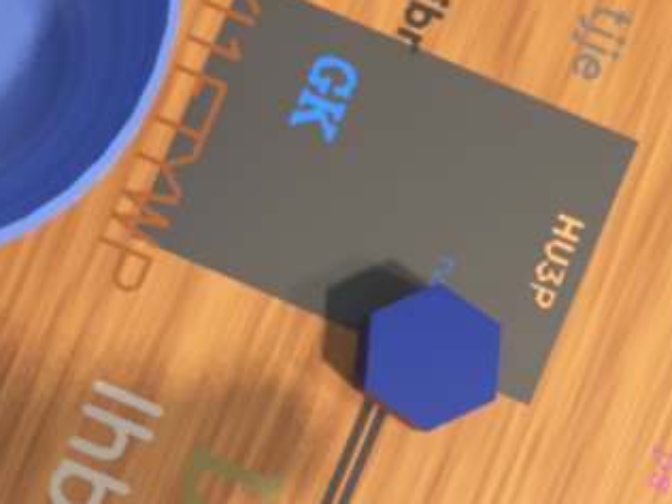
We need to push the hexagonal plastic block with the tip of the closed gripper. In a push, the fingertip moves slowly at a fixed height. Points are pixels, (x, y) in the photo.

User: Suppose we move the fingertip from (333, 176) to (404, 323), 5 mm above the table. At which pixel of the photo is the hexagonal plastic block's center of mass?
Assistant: (425, 358)

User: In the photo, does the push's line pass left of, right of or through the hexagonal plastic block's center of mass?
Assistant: Through it

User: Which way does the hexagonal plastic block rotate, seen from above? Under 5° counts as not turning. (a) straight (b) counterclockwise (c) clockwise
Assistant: a
